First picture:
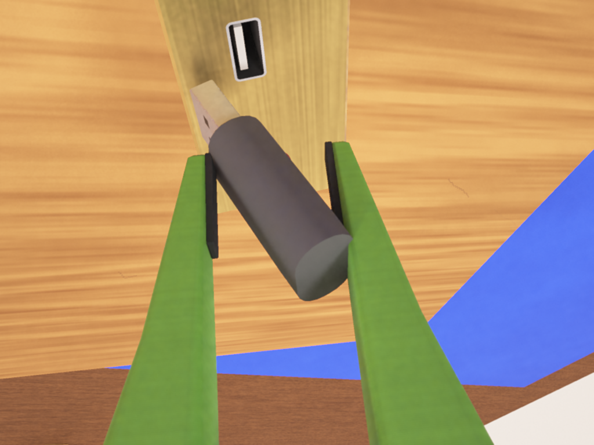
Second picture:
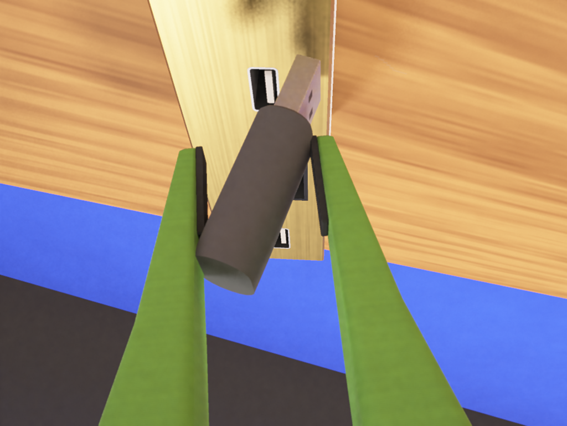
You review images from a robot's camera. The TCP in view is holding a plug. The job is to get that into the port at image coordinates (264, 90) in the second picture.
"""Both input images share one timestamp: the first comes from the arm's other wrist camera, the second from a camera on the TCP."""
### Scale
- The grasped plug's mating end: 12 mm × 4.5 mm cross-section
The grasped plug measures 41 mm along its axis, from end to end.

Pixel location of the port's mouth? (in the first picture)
(247, 51)

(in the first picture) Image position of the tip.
(206, 108)

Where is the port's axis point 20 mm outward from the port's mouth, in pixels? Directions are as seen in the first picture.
(272, 135)

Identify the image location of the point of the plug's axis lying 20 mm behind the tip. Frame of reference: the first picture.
(259, 179)

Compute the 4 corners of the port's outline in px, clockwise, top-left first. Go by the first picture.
(228, 25), (257, 19), (264, 74), (237, 80)

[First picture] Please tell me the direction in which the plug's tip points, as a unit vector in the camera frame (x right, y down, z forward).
[-0.50, -0.67, 0.54]

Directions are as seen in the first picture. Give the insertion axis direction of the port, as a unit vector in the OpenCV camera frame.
[-0.24, -0.81, 0.53]

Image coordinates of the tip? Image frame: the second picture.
(309, 77)

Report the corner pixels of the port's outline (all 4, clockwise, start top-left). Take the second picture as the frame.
(249, 68), (275, 69), (278, 110), (254, 109)

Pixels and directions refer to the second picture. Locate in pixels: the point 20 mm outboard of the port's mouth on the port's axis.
(255, 175)

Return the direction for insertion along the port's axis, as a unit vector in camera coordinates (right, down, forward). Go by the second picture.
[0.07, -0.88, 0.48]

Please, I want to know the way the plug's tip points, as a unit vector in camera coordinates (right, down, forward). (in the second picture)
[0.35, -0.86, 0.38]

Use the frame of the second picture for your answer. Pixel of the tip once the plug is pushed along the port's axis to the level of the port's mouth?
(310, 62)

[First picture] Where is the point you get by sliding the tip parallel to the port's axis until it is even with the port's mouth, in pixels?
(203, 95)

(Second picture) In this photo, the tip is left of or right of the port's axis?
right

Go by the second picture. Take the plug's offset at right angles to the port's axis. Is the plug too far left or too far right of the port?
right

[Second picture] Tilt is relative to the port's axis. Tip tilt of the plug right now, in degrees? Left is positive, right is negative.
-16°

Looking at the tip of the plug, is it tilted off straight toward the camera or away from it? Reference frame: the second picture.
Toward

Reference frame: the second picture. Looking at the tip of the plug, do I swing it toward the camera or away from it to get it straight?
Away

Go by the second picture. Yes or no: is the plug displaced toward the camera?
Yes

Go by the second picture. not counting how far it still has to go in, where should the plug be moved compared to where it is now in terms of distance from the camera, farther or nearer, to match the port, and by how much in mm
farther, 9 mm

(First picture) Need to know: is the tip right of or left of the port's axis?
left

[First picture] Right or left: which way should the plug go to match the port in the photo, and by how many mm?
Right, 9 mm

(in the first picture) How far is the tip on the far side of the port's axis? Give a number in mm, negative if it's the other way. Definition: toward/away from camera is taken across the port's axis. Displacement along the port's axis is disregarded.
8

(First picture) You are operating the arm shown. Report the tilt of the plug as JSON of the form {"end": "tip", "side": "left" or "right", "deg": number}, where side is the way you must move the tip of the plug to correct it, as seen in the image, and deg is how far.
{"end": "tip", "side": "right", "deg": 17}

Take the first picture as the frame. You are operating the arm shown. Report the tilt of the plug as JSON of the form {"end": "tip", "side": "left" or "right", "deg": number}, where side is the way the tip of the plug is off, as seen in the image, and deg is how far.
{"end": "tip", "side": "left", "deg": 17}
